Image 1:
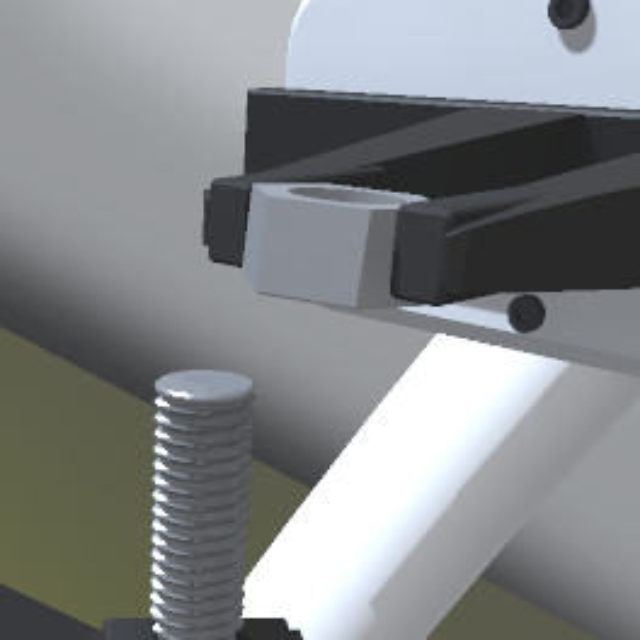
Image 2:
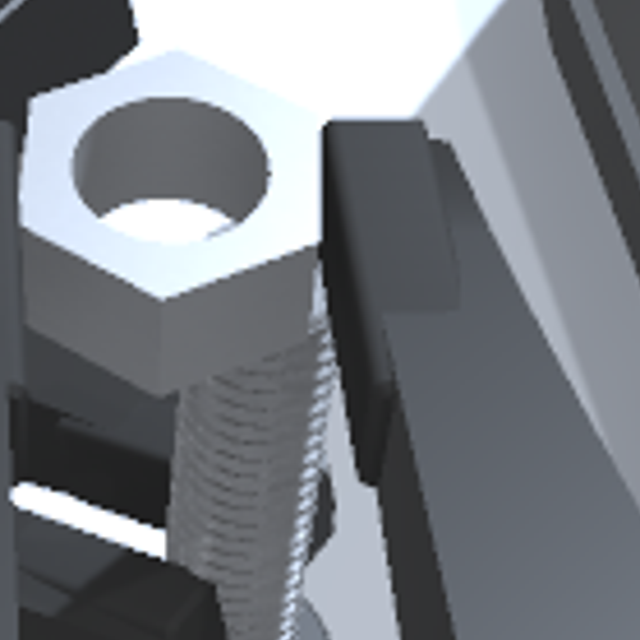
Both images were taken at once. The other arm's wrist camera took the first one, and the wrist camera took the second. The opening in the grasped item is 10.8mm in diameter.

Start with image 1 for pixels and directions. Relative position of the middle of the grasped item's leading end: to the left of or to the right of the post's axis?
Right
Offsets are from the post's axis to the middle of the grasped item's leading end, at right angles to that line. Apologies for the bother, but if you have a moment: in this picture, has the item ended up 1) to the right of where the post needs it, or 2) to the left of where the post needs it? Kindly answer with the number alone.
1
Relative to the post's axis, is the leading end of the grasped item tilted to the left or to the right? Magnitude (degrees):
Left, 4.3°
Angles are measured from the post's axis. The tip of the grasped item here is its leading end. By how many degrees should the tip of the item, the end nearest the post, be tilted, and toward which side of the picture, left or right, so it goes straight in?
4.3° to the right
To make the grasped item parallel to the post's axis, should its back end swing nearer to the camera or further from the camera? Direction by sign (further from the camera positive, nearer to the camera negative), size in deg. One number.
-1.4
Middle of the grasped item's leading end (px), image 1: [333, 290]
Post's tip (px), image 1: [205, 382]
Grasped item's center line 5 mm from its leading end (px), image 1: [341, 235]
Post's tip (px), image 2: [270, 268]
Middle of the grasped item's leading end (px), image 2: [166, 270]
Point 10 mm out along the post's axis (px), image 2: [285, 149]
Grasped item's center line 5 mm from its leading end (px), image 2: [168, 211]
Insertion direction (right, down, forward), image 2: [0.02, 0.76, 0.65]
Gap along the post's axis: 9 mm
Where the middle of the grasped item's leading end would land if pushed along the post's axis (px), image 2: [157, 375]
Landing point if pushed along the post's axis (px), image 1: [326, 383]
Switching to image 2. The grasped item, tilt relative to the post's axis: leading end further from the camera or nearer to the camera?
Further
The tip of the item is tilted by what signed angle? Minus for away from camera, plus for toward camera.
-4.2°
